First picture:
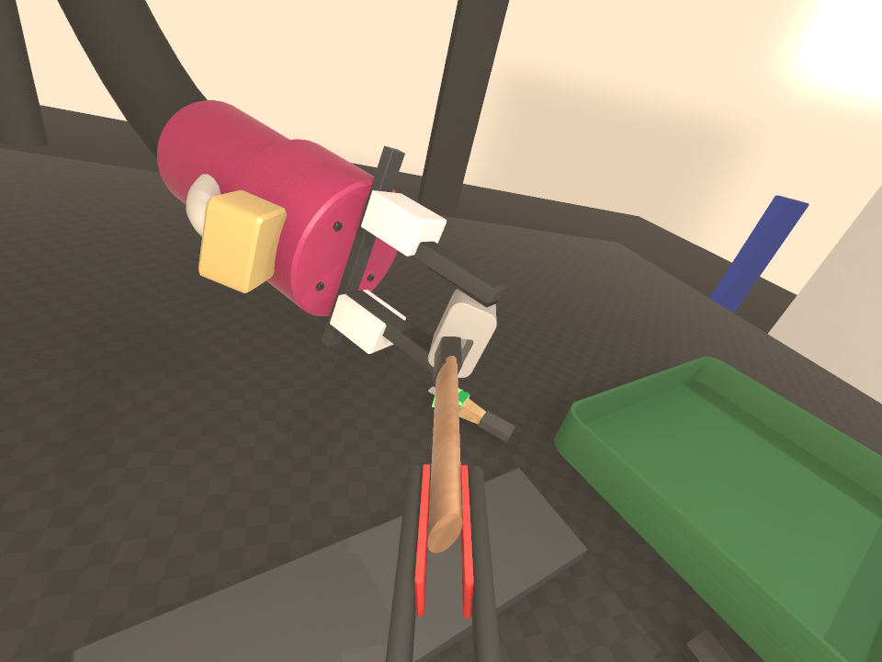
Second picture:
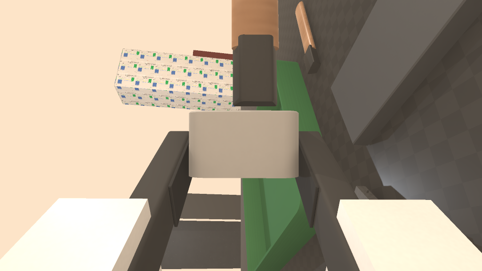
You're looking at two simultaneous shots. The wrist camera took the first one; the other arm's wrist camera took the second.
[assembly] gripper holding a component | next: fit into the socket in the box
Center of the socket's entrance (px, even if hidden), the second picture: [257, 113]
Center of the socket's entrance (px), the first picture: [457, 351]
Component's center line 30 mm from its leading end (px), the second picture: [255, 18]
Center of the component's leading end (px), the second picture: [255, 103]
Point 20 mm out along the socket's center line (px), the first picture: [454, 374]
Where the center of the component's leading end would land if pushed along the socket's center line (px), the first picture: [447, 345]
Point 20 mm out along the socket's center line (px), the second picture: [257, 57]
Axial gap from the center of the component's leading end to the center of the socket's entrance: 2.7 mm
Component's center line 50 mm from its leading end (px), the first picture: [445, 421]
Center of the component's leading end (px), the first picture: [446, 348]
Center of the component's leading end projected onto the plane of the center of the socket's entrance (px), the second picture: [255, 112]
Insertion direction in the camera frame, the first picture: [0.11, -0.43, 0.89]

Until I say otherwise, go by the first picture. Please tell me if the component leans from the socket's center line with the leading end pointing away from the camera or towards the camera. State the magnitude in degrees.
Towards, 1°
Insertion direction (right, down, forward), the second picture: [0.00, 1.00, 0.00]
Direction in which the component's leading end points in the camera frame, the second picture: [0.00, 1.00, -0.10]

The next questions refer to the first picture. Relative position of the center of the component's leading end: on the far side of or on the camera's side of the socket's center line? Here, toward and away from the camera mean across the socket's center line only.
Camera's side

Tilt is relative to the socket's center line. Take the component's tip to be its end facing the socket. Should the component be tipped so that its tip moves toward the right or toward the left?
Its tip should move toward the right.

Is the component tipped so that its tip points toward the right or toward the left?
Its tip points toward the left.

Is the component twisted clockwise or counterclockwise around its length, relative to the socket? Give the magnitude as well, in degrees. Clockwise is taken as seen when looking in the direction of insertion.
Counterclockwise, 2°
